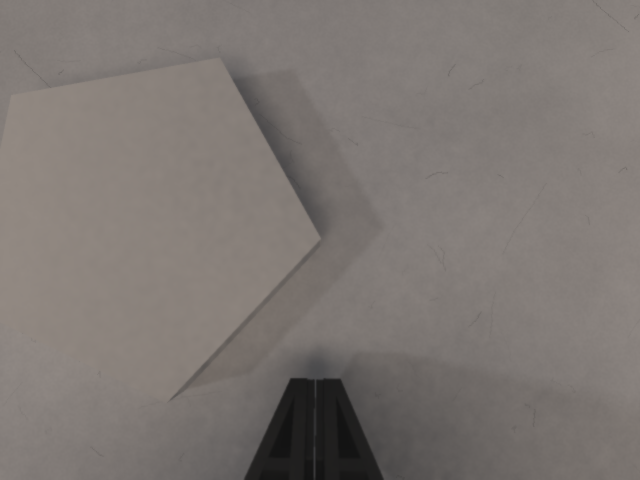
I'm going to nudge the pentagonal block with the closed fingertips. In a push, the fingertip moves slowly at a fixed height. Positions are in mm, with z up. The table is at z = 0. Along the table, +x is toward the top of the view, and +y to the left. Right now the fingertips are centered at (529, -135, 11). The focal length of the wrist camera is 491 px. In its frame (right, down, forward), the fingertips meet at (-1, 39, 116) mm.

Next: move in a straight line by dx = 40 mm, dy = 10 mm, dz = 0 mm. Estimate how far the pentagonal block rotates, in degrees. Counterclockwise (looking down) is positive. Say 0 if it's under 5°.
20

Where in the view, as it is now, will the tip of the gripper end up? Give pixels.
(274, 234)

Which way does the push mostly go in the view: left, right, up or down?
up

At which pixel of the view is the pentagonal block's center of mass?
(149, 221)

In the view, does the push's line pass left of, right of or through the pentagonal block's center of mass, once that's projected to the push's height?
Right of it
